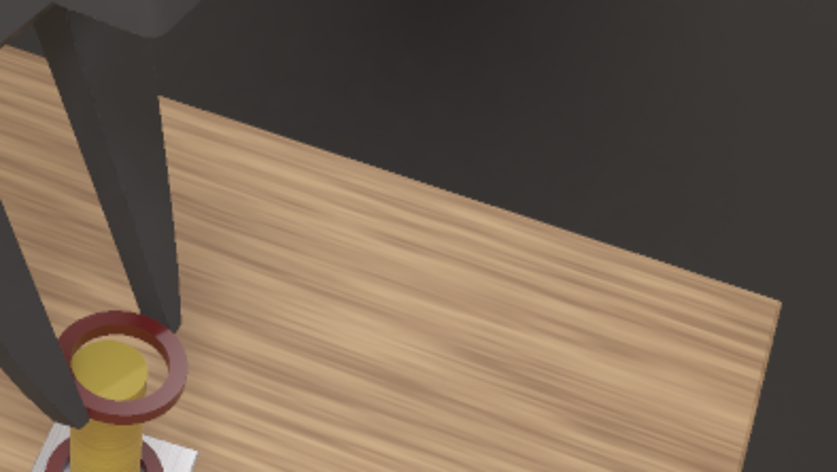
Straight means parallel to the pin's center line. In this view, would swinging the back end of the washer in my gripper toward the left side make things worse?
No
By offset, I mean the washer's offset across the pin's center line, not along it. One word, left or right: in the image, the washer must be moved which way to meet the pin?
left
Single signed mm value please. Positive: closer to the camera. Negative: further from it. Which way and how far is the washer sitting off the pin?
2.1
